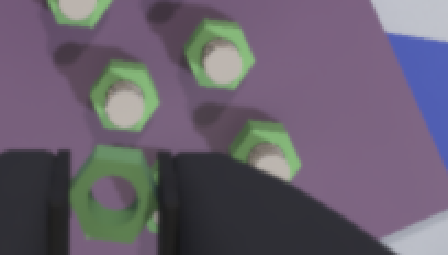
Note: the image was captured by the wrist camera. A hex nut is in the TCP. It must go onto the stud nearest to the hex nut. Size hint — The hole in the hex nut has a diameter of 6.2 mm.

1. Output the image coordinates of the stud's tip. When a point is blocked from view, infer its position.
(124, 109)
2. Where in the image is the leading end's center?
(115, 184)
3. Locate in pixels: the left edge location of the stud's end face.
(105, 108)
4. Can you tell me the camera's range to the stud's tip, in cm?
16.1 cm
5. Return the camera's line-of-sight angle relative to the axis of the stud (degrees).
17
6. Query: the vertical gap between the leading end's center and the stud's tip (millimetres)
29
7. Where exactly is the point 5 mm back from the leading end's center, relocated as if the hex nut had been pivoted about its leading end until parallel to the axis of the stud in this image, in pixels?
(114, 200)
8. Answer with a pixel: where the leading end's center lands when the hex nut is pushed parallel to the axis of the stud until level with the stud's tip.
(117, 114)
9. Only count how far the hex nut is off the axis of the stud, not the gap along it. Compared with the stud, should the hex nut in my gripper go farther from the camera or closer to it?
It should go closer to the camera.
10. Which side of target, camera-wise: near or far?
Far.
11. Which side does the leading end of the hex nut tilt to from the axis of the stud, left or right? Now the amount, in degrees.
2° right
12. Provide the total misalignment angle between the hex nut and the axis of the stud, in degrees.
2
